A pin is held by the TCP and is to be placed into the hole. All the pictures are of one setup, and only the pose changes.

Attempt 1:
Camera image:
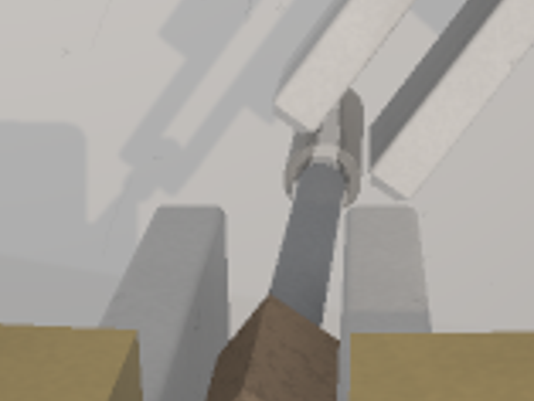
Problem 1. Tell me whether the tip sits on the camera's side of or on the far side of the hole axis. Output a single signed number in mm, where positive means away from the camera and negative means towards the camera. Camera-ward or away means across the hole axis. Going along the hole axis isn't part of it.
0

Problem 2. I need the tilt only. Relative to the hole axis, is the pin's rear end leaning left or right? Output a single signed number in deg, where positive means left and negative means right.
1.5

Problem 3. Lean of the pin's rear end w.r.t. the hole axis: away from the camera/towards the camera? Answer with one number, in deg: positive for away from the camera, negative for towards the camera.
1.9

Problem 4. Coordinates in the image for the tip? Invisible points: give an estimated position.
(322, 183)

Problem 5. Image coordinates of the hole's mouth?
(322, 181)

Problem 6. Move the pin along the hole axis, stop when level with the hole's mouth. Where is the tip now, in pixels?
(322, 182)

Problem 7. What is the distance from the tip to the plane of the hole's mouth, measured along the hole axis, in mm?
0 mm

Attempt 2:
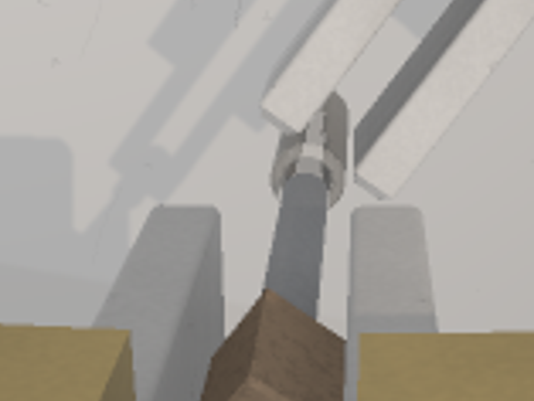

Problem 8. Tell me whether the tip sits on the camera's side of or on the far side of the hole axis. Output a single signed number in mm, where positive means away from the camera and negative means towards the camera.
0

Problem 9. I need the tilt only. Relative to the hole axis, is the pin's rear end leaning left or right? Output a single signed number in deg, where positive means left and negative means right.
0.0

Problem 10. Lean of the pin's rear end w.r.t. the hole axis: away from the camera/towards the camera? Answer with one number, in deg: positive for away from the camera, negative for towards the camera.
0.0

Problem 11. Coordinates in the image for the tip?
(305, 193)

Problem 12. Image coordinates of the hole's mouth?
(307, 181)

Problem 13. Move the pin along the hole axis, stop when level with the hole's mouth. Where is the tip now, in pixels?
(307, 181)

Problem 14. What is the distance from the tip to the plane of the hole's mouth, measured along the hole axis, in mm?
5 mm

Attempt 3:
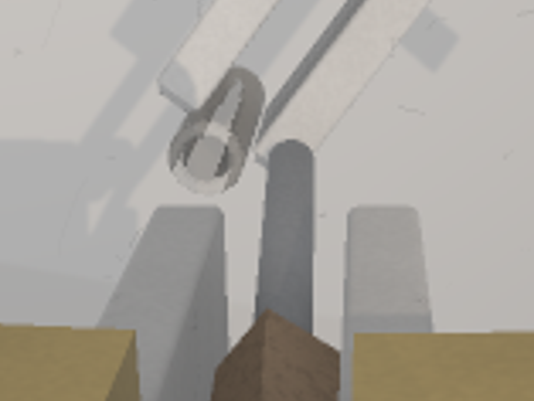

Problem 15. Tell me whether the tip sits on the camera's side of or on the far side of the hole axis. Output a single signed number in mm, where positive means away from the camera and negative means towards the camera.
-4

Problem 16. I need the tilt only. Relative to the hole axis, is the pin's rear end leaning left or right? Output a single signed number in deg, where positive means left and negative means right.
-4.4

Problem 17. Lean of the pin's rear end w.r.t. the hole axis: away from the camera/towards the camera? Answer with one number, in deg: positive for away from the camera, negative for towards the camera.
6.5

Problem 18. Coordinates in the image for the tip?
(291, 158)

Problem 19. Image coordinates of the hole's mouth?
(205, 159)

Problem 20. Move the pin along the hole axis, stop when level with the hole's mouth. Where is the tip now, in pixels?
(291, 155)

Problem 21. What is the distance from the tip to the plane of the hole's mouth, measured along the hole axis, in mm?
1 mm
